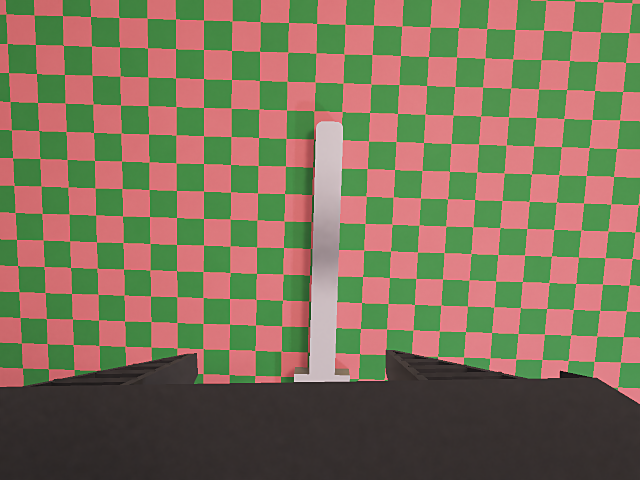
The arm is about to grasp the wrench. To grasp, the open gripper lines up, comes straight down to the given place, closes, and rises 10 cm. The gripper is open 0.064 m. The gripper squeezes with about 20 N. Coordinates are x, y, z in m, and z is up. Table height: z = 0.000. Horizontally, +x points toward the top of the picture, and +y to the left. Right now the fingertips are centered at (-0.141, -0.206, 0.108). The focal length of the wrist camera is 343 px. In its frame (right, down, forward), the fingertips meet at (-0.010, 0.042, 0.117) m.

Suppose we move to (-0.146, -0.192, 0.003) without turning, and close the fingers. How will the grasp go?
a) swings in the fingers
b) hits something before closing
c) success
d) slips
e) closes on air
b

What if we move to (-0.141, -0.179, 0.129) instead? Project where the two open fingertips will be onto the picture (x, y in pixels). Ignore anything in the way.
(72, 396) and (299, 393)

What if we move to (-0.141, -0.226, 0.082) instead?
(266, 335) and (420, 333)

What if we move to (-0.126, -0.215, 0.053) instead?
(253, 286) and (383, 284)

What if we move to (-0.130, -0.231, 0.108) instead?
(267, 333) and (457, 330)

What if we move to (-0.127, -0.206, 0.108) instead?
(196, 323) and (386, 319)

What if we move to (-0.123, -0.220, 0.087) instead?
(249, 298) and (411, 295)

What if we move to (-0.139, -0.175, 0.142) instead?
(16, 419) and (280, 415)

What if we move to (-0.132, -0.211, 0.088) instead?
(226, 320) and (388, 317)
